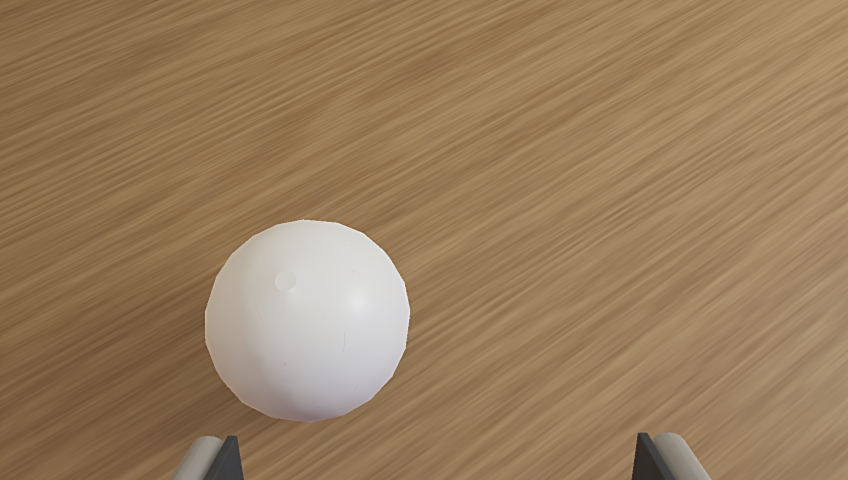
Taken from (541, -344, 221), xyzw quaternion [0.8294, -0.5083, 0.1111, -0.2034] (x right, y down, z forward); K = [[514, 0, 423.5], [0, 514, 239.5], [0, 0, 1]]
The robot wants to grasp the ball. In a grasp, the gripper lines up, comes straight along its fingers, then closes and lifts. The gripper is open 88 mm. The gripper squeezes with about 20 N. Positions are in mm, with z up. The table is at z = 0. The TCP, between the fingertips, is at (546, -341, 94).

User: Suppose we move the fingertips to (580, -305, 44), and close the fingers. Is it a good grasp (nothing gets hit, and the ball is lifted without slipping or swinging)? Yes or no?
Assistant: No
